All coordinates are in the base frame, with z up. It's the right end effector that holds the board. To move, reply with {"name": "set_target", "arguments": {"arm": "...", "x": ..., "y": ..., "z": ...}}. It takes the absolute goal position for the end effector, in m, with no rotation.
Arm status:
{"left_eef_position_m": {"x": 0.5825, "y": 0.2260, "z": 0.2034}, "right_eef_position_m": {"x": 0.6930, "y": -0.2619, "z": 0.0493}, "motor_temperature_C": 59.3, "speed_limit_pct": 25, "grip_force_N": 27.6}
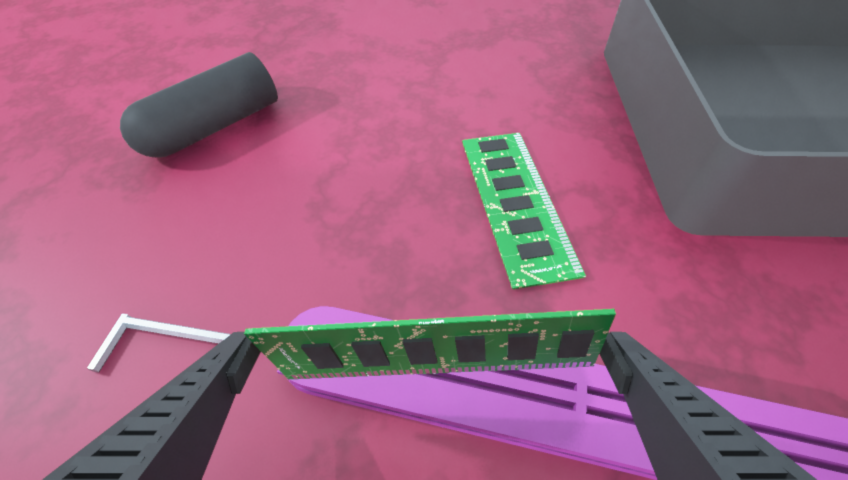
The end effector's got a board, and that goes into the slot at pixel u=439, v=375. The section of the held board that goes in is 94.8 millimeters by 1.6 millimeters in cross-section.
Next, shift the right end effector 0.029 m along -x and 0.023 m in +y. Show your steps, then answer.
Now at {"x": 0.6930, "y": -0.2619, "z": 0.0493}
Move by {"x": -0.0290, "y": 0.0230, "z": 0.0000}
x: 0.6930 - 0.0290 = 0.6640
y: -0.2619 + 0.0230 = -0.2389
z: 0.0493 + 0.0000 = 0.0493
So: {"name": "set_target", "arguments": {"arm": "right", "x": 0.6640, "y": -0.2389, "z": 0.0493}}
